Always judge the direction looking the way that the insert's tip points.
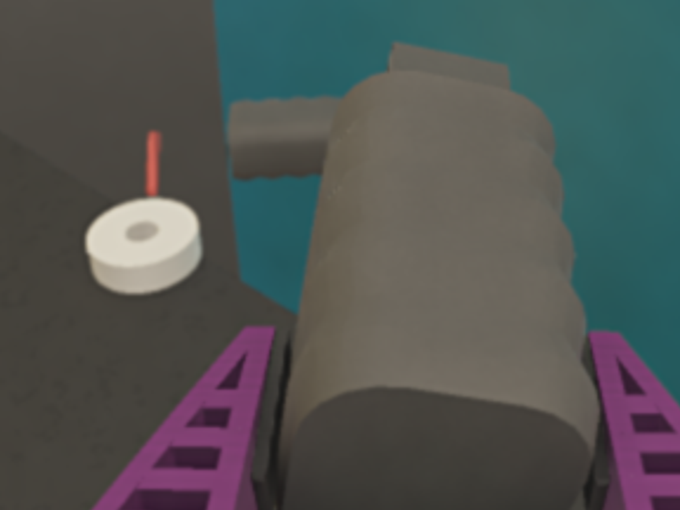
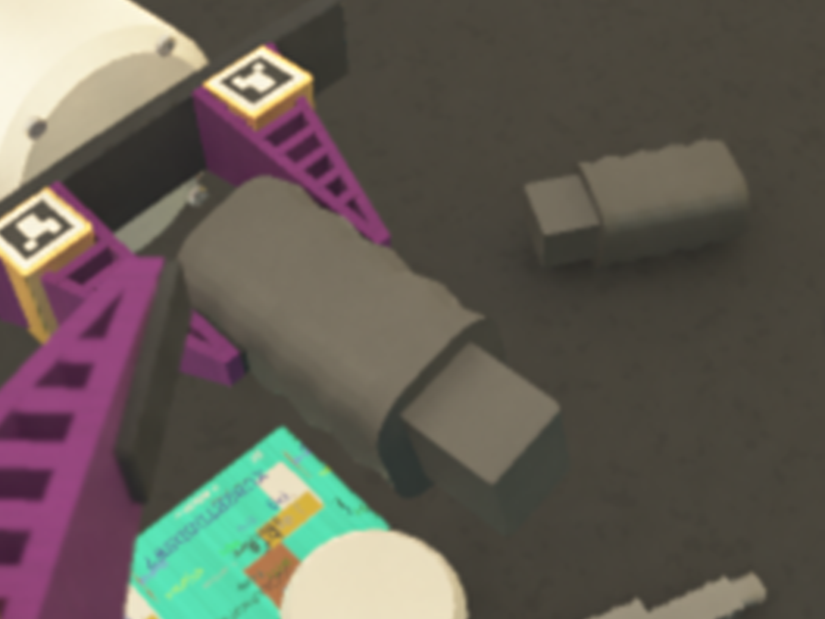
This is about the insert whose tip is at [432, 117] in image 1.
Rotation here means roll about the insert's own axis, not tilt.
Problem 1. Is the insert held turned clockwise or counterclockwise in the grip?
Clockwise
